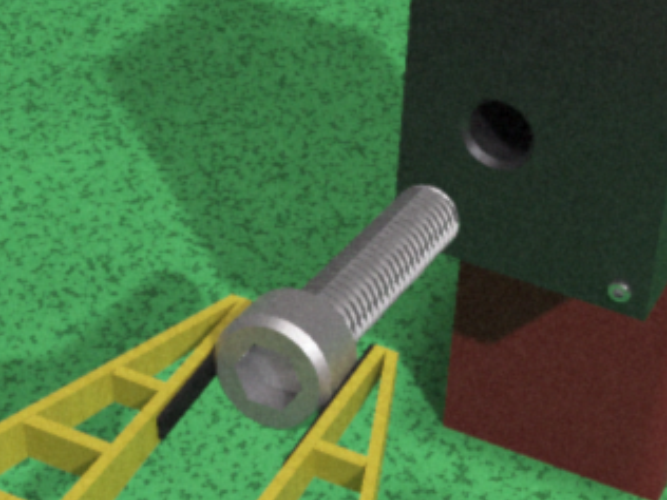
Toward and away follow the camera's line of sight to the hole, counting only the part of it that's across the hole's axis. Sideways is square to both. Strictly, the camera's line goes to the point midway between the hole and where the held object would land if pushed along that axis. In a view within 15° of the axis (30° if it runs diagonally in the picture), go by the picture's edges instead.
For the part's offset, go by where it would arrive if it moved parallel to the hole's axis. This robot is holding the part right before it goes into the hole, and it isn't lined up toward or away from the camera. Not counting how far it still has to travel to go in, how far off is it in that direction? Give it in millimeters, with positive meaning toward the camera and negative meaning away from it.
-1.0 mm
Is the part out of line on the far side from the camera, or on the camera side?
On the far side from the camera, 1.0 mm.
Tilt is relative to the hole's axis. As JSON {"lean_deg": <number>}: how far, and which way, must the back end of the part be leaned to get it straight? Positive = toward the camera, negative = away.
{"lean_deg": -7.2}
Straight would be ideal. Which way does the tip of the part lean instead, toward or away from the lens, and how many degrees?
Away from the lens, 7.2°
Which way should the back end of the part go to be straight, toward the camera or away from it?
Away from the camera, by 7.2°.
